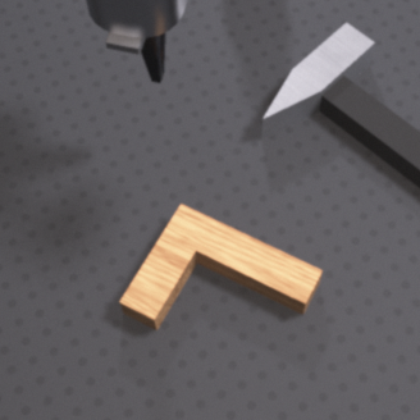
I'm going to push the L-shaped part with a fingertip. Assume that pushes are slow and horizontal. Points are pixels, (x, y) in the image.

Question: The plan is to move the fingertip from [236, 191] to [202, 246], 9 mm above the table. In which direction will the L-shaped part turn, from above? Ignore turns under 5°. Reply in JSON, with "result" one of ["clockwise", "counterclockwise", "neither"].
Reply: {"result": "counterclockwise"}
